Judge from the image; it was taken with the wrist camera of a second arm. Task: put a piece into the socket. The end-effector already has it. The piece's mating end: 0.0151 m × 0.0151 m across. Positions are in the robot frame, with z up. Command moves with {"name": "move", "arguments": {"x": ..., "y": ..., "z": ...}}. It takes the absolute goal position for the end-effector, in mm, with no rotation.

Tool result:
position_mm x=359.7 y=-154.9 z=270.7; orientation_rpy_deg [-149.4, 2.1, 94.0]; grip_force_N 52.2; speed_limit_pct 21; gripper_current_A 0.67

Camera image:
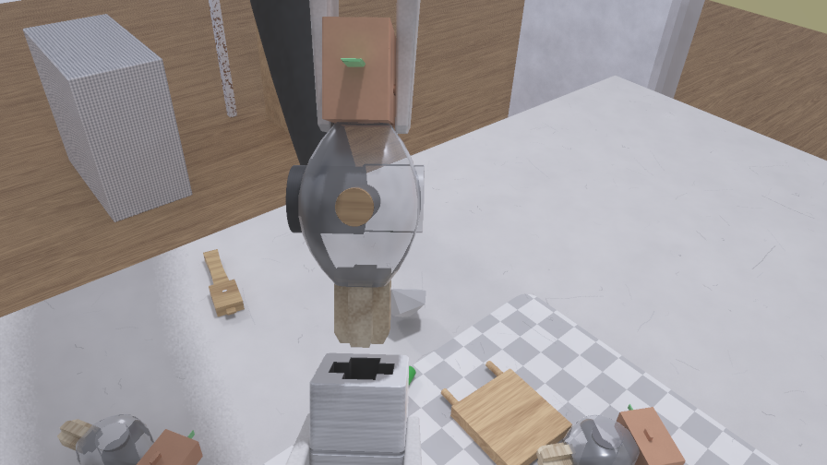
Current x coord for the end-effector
359.7 mm

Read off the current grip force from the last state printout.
52.2 N

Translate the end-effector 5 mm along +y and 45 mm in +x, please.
{"name": "move", "arguments": {"x": 404.7, "y": -149.9, "z": 270.7}}
